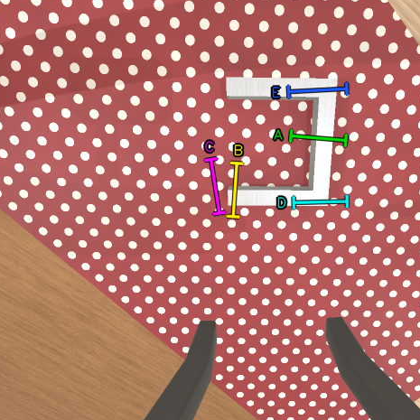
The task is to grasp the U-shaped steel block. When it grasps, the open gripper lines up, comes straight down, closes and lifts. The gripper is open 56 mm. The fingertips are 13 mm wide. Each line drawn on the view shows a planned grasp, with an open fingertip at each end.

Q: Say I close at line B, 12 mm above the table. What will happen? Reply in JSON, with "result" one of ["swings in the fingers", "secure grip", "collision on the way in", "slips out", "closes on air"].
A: {"result": "swings in the fingers"}
